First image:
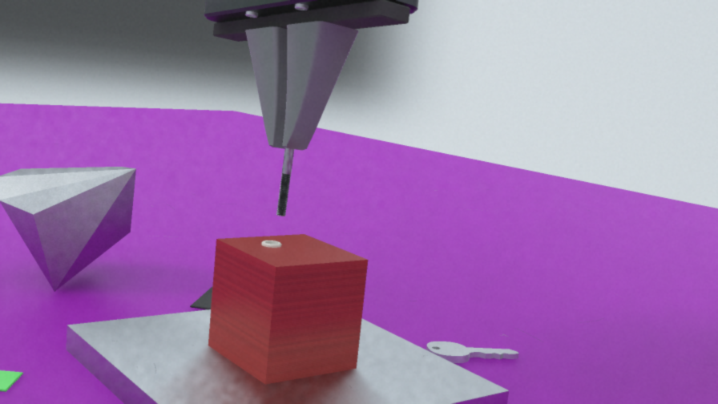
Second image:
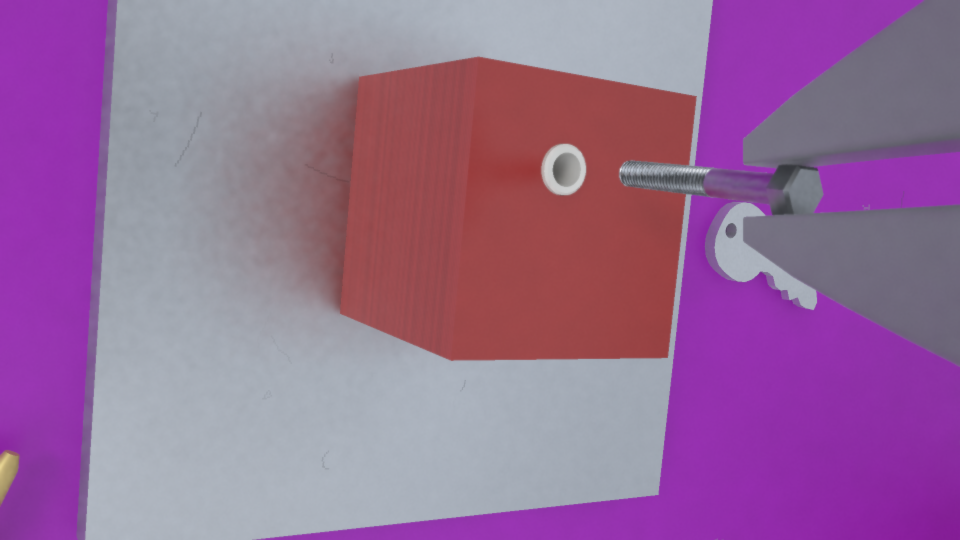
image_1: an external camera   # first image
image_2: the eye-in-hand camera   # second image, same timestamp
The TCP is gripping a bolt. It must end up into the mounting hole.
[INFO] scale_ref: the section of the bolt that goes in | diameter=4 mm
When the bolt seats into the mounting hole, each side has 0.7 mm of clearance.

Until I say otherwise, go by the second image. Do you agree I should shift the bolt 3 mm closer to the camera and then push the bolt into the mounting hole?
No. Swing the bolt's back end 3° up in the image, pivoting on its tip. Then make that move, and push it straight in.
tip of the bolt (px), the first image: (280, 215)
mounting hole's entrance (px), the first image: (271, 242)
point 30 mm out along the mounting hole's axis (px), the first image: (278, 170)
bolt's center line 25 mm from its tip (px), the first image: (288, 155)
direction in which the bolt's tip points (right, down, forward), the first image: [-0.15, 0.97, 0.19]
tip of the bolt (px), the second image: (628, 173)
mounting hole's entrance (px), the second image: (566, 169)
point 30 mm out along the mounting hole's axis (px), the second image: (700, 174)
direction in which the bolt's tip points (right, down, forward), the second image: [-0.51, -0.16, 0.84]
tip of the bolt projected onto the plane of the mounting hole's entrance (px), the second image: (583, 171)
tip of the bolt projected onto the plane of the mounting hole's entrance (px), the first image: (278, 242)

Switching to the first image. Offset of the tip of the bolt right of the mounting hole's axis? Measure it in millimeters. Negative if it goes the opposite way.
+3

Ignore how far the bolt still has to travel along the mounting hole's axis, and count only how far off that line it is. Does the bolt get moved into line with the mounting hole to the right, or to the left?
left
